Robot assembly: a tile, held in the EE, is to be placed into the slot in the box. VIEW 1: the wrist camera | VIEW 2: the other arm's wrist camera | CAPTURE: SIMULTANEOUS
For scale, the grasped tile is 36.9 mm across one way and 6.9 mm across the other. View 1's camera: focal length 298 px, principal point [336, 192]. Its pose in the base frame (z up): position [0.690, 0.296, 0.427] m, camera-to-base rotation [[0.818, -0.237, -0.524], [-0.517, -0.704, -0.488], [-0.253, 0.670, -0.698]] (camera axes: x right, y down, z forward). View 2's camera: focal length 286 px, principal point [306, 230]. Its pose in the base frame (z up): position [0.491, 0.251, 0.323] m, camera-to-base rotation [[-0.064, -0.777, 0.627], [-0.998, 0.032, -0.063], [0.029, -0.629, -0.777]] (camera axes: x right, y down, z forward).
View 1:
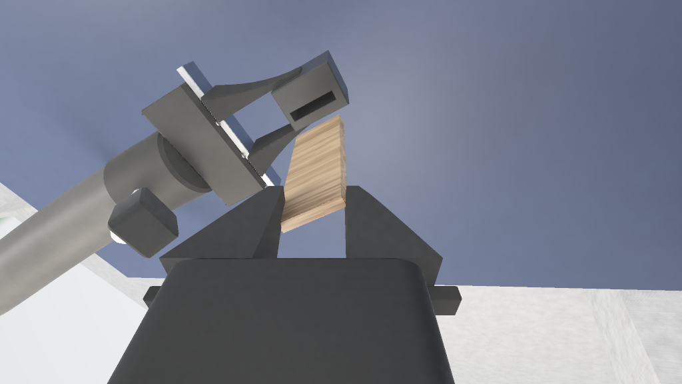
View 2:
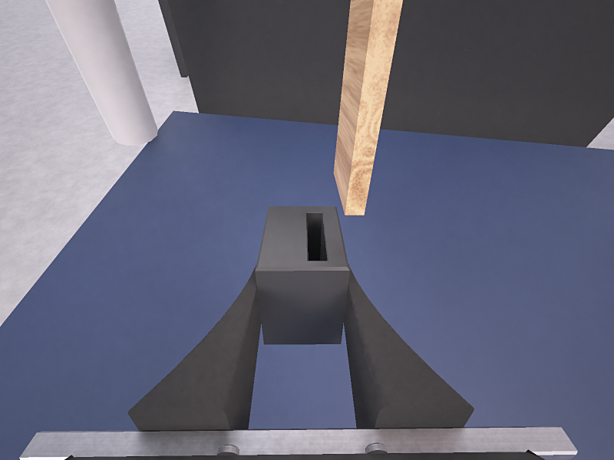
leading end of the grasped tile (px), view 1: [319, 129]
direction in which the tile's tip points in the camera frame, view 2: [-0.04, 0.82, 0.57]
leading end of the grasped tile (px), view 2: [346, 191]

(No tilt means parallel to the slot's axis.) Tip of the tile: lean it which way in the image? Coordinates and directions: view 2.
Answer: Right
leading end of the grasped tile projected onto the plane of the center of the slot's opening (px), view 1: [320, 119]
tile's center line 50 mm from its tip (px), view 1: [316, 164]
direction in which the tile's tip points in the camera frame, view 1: [0.00, -0.60, 0.80]

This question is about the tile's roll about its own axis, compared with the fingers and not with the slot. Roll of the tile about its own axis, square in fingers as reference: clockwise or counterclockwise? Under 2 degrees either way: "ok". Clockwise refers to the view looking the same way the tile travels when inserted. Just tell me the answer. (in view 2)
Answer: counterclockwise
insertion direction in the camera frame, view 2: [-0.01, 0.84, 0.55]
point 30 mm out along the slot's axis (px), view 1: [310, 120]
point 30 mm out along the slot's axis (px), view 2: [318, 169]
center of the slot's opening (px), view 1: [312, 106]
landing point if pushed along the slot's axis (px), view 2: [342, 233]
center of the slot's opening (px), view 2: [316, 233]
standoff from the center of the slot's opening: 20.3 mm
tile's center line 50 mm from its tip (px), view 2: [366, 45]
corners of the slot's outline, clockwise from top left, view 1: [290, 113], [331, 90], [336, 99], [295, 121]
